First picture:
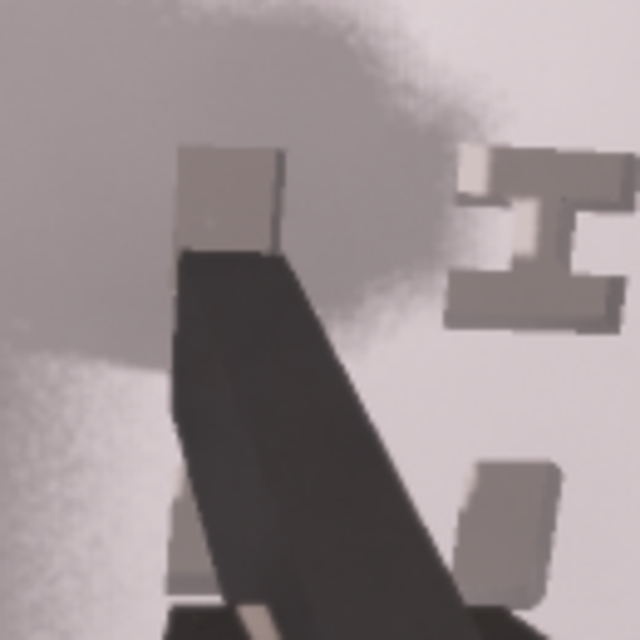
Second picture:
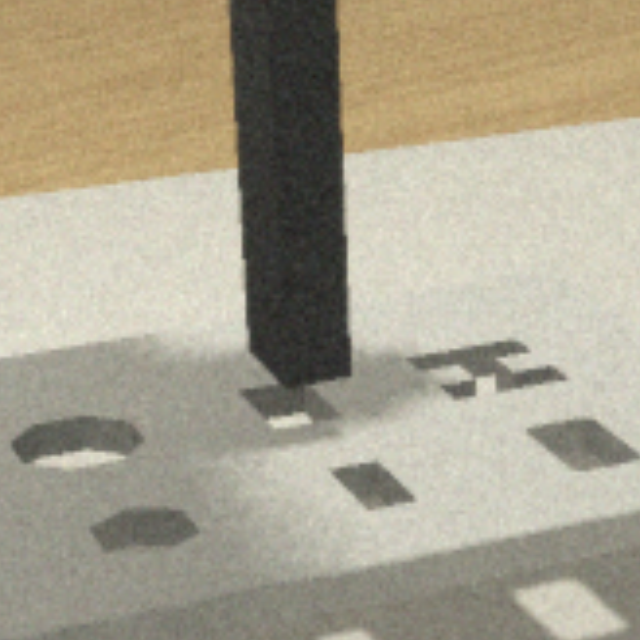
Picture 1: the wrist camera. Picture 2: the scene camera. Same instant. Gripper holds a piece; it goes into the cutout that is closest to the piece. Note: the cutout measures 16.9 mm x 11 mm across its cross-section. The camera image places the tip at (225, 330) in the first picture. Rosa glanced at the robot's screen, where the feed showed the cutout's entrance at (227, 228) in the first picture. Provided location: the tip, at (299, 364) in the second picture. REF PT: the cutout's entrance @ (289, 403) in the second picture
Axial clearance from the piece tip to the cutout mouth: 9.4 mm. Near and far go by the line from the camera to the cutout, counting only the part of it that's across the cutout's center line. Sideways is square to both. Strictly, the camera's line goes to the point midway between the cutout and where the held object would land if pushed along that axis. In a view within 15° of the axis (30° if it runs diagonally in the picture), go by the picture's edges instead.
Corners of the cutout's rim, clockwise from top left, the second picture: (237, 390), (303, 379), (343, 416), (274, 429)

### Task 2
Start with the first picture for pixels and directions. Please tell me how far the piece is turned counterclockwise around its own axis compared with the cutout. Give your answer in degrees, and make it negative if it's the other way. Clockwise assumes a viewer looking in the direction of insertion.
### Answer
0

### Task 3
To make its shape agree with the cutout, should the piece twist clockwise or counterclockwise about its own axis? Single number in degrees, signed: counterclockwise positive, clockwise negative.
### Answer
0

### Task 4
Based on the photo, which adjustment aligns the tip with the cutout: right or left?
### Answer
Right

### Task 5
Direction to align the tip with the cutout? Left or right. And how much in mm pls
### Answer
Right, 4.6 mm
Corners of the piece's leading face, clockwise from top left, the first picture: (179, 249), (284, 253), (270, 409), (168, 406)
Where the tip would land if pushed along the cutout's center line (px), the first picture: (212, 301)
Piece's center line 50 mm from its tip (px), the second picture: (283, 31)
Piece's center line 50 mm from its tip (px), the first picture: (308, 545)
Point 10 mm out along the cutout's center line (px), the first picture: (242, 256)
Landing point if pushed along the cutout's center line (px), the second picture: (301, 422)

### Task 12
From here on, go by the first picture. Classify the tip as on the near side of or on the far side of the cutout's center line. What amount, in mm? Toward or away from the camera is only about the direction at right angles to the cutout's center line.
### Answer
Far side, 6.3 mm

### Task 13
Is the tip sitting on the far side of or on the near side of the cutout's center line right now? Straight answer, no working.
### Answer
Far side

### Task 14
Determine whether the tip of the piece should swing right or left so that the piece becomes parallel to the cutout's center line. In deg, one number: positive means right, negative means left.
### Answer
-1

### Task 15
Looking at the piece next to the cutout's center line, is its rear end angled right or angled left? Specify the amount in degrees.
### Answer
Left, 1°
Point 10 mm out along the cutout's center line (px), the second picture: (286, 342)

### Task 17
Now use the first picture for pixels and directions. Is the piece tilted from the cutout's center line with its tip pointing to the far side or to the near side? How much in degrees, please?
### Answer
0°

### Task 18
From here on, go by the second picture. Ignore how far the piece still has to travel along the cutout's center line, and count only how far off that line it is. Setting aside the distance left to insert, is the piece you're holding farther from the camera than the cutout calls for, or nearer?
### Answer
Nearer

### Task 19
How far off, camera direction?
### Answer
7.7 mm too close to the camera.
